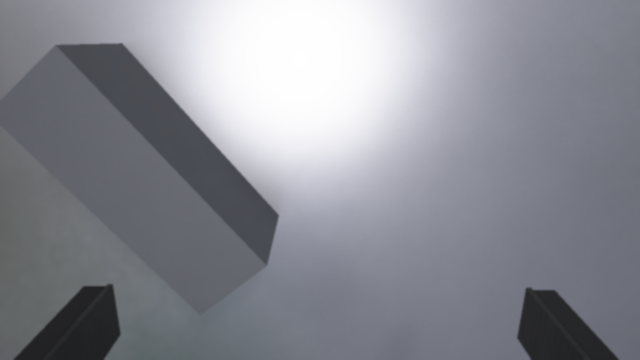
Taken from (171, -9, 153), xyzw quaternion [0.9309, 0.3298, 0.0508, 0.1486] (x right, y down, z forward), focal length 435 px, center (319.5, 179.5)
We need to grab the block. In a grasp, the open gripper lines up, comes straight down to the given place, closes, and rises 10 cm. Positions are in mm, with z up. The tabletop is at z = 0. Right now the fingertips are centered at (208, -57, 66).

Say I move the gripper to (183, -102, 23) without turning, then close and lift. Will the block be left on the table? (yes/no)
yes
